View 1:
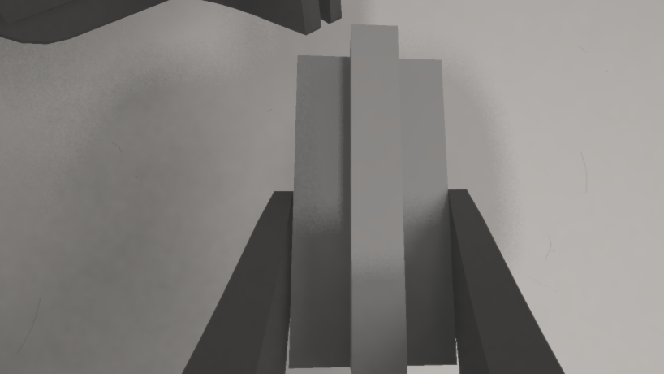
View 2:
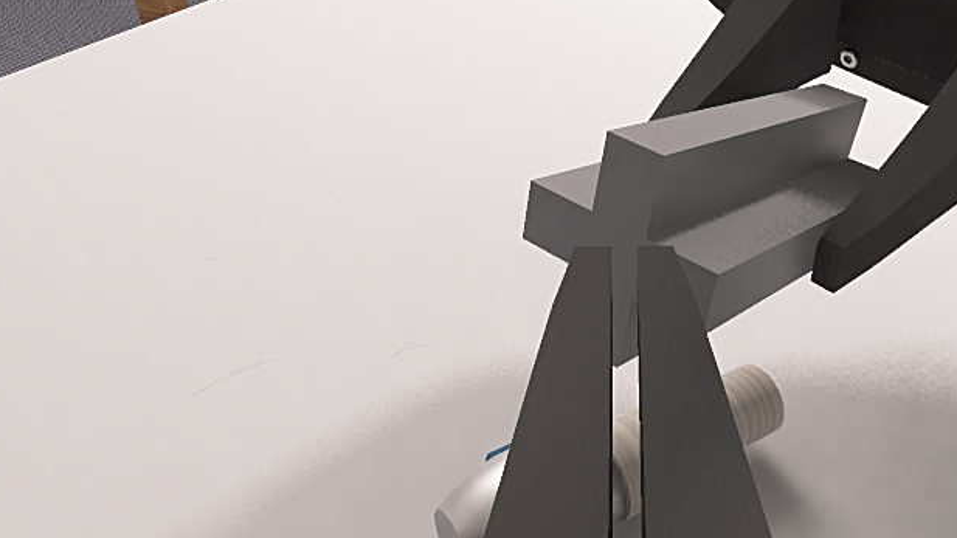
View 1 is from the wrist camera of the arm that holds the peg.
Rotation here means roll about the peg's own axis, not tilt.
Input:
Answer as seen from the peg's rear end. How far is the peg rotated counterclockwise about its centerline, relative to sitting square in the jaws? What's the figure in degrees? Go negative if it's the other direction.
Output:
-4
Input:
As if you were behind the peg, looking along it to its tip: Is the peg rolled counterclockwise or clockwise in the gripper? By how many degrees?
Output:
4° clockwise
